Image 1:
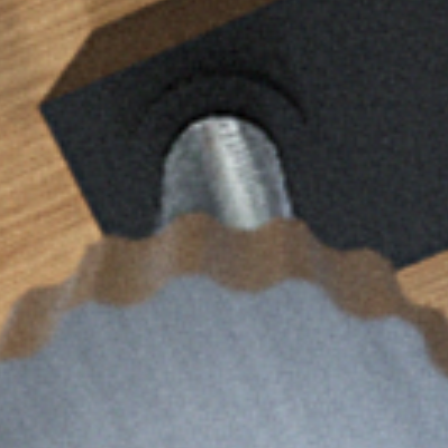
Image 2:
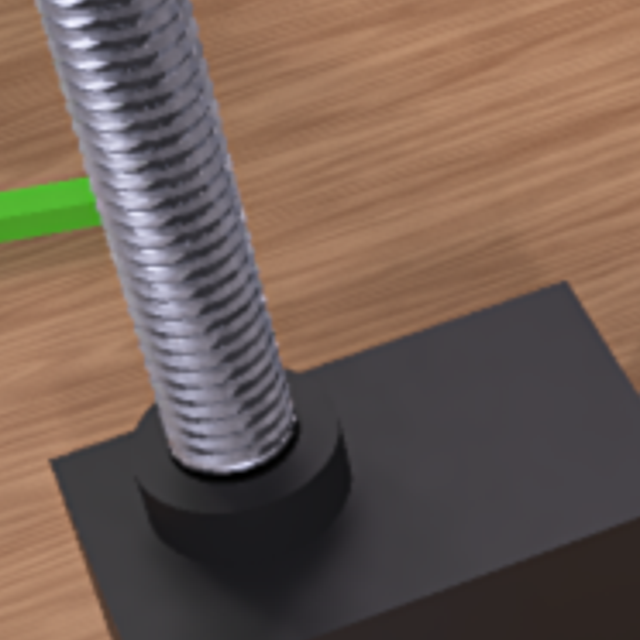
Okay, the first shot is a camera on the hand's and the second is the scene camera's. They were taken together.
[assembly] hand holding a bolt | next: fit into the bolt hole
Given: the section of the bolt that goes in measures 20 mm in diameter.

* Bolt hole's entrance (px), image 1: (223, 168)
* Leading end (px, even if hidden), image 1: (223, 171)
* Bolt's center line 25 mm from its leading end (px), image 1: (223, 213)
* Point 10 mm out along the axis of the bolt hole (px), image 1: (223, 184)
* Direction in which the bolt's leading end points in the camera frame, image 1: [0.00, -0.23, 0.97]
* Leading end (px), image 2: (232, 430)
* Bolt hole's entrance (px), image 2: (234, 436)
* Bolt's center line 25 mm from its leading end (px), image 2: (199, 312)
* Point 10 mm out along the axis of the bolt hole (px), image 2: (221, 390)
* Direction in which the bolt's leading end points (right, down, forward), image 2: [0.06, 0.68, 0.73]
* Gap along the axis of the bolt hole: 1.5 mm
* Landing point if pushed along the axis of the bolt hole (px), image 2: (234, 437)
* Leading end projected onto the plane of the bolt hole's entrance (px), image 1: (223, 169)
